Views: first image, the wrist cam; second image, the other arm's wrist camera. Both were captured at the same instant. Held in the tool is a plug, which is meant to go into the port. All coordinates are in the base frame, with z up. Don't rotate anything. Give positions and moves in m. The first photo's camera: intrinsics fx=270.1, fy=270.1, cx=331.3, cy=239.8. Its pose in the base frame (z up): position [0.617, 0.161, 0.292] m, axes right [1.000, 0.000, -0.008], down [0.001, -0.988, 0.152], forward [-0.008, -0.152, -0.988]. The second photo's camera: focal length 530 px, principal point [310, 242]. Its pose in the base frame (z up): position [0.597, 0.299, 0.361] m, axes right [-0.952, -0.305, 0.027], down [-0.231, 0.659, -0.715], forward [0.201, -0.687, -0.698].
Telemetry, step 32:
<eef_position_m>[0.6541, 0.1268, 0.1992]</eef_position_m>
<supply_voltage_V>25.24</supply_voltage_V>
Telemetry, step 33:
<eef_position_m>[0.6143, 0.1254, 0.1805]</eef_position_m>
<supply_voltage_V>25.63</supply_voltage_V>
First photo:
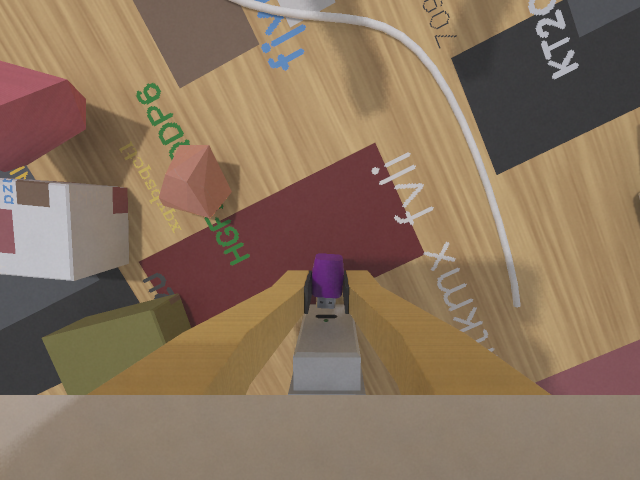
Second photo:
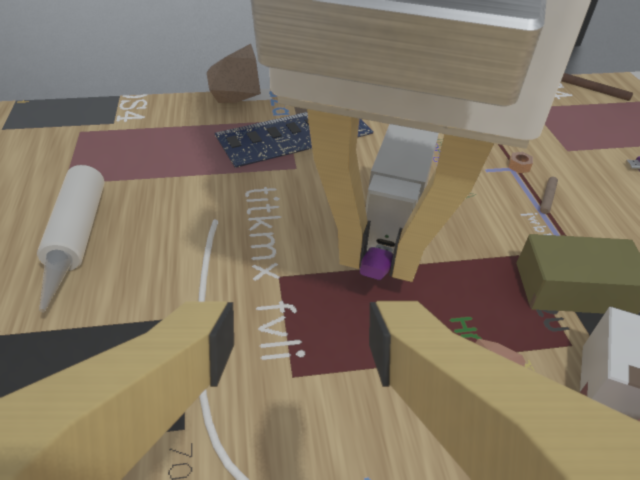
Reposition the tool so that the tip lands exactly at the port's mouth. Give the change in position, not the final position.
[0.0003, -0.0046, -0.0007]

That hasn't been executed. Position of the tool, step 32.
[0.6541, 0.1268, 0.1992]

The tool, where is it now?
[0.6143, 0.1254, 0.1805]
